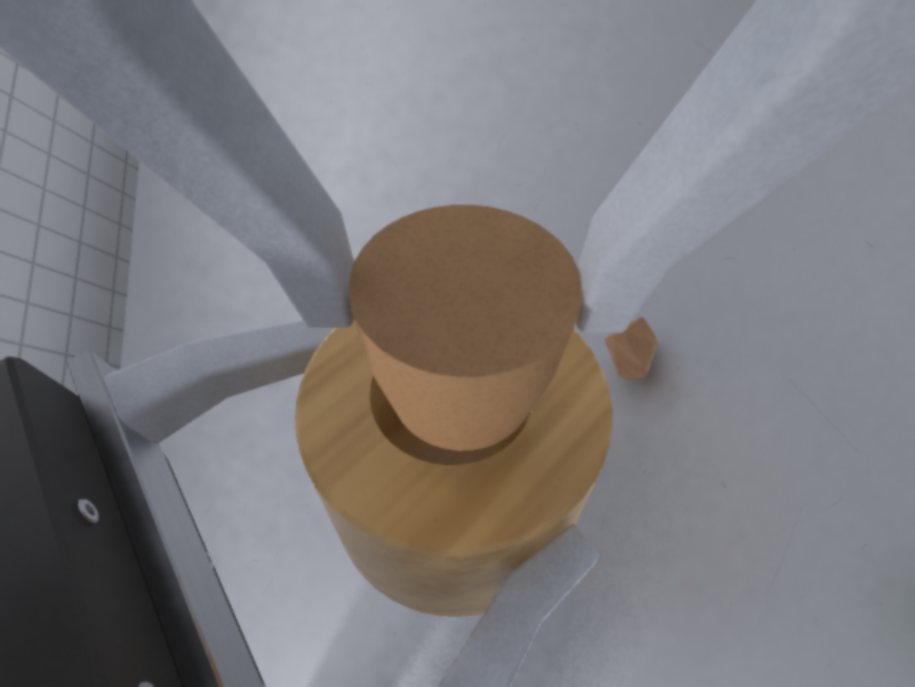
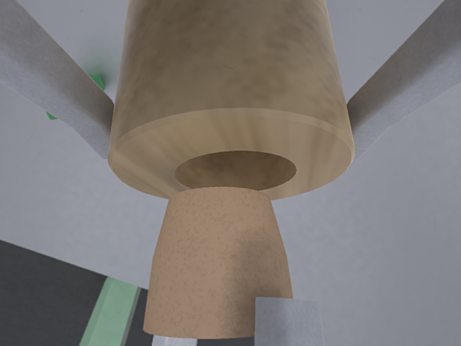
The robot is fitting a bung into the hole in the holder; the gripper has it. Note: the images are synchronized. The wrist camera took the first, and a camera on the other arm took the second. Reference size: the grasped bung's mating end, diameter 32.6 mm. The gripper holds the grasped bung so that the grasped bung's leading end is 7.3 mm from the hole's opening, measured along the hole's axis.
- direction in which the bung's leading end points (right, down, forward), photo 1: [-0.01, 0.60, 0.80]
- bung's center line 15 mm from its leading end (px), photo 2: (220, 260)
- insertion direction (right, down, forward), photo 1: [0.00, 0.61, 0.80]
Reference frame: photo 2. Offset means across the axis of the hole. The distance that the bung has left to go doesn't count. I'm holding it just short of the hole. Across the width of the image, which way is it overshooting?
To the left.
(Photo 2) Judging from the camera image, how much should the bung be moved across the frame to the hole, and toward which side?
4.4 mm toward the right
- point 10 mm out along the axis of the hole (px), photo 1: (451, 360)
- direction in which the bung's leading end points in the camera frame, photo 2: [-0.02, -0.94, 0.34]
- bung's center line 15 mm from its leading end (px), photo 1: (463, 337)
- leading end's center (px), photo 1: (462, 386)
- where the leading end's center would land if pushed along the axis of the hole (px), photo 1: (461, 406)
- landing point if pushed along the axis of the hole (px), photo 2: (219, 175)
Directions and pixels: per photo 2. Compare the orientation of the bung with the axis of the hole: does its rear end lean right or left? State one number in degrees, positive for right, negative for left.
0
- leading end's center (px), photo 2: (219, 201)
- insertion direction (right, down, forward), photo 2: [-0.03, -0.94, 0.35]
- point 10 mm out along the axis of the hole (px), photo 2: (236, 211)
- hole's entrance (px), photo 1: (451, 389)
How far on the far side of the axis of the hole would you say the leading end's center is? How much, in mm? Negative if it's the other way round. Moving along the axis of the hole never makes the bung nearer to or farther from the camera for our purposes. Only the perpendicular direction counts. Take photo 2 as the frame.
-0.6
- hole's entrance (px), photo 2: (235, 176)
